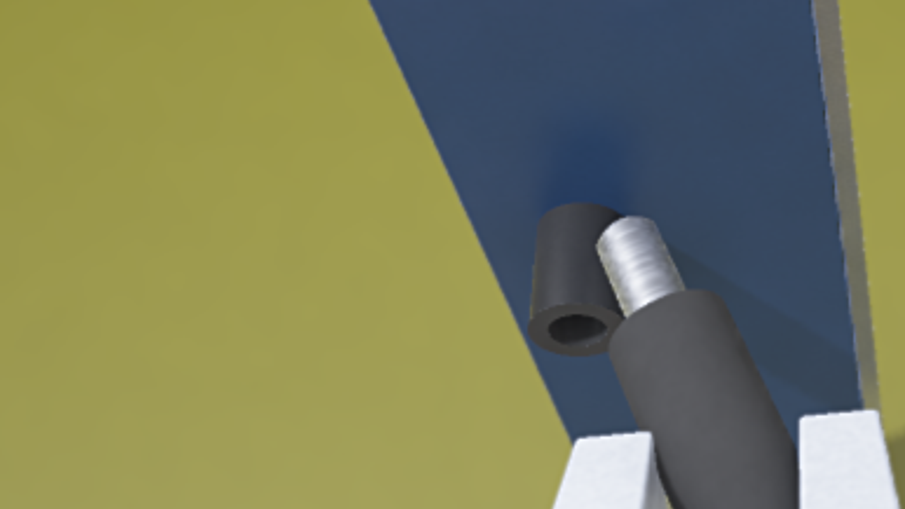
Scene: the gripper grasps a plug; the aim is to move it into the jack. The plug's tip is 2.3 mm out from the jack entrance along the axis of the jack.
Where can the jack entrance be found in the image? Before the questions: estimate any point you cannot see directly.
(577, 330)
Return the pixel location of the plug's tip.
(624, 231)
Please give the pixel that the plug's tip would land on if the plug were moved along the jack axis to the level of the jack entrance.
(624, 210)
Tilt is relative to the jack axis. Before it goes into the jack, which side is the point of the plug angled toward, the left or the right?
It's angled toward the left.
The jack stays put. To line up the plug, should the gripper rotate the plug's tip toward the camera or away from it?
Rotate the tip 3° toward the camera.
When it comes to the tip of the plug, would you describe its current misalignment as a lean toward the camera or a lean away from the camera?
Away
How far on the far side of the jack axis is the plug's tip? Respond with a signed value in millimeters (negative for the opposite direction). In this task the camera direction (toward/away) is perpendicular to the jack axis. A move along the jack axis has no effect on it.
-20.0
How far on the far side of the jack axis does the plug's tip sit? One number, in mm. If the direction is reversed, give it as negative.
-20.0
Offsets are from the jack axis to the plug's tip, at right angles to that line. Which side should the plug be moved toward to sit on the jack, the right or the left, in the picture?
left
